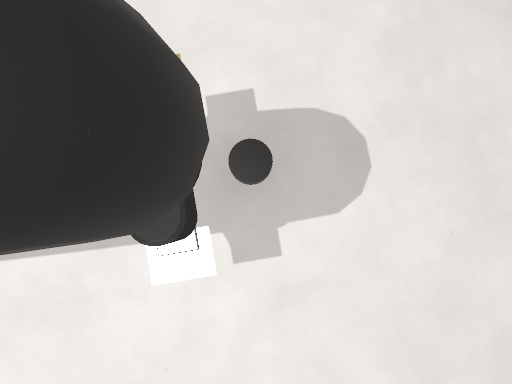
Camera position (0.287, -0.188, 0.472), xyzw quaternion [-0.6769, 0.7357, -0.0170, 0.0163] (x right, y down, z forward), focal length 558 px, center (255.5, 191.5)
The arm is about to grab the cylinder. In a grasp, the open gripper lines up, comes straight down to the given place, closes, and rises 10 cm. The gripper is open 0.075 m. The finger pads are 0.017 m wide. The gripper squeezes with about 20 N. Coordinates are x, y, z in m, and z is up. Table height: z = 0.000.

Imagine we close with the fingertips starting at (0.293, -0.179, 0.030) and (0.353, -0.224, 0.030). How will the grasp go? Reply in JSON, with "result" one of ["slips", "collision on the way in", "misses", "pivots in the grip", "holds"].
{"result": "misses"}
